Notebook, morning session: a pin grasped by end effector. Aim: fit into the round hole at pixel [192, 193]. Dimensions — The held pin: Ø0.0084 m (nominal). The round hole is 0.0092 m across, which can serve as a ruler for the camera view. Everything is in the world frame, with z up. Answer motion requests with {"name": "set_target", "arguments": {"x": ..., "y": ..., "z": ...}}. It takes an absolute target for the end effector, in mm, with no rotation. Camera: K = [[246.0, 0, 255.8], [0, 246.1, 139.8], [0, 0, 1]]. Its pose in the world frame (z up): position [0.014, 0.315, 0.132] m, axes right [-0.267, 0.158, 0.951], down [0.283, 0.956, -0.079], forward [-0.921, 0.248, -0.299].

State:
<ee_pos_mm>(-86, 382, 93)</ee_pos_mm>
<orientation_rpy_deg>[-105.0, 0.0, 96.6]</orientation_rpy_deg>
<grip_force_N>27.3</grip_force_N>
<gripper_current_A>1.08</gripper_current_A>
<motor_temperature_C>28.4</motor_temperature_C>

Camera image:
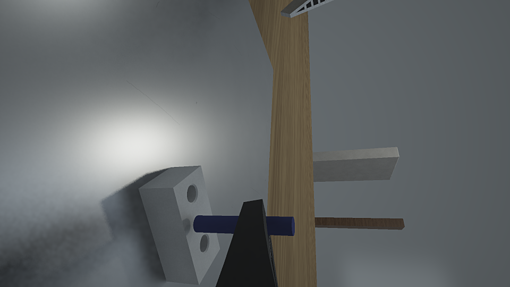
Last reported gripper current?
1.08 A

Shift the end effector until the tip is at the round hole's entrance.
{"name": "set_target", "arguments": {"x": -94, "y": 369, "z": 89}}

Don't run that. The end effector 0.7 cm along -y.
{"name": "set_target", "arguments": {"x": -86, "y": 375, "z": 93}}
